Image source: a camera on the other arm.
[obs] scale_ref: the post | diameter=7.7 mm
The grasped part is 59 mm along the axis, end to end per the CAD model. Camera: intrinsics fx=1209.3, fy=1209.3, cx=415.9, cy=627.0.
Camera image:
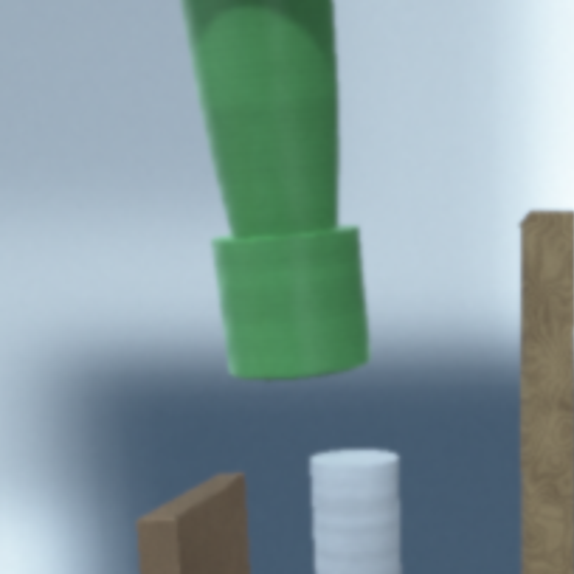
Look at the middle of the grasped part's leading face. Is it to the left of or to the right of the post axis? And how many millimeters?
4.3 mm left
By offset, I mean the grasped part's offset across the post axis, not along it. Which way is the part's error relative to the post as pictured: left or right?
Left
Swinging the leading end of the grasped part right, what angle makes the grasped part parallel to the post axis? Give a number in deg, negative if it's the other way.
-4
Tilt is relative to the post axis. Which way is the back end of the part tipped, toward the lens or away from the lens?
Toward the lens
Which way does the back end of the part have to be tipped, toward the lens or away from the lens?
Away from the lens
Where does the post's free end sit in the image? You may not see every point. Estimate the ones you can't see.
(354, 457)
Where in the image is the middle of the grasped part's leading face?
(301, 366)
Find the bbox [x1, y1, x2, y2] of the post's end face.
[310, 450, 397, 466]
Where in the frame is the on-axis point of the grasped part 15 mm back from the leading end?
(279, 183)
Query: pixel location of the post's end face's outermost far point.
(353, 450)
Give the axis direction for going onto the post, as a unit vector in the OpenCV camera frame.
[0.02, 0.95, 0.32]
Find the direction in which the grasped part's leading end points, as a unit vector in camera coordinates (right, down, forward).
[0.08, 0.92, 0.37]
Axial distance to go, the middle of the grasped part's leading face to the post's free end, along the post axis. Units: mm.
8.0 mm
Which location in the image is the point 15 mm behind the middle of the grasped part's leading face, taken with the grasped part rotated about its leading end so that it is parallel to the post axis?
(292, 182)
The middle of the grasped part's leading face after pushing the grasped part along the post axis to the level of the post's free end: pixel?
(305, 458)
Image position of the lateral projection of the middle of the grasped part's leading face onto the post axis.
(351, 365)
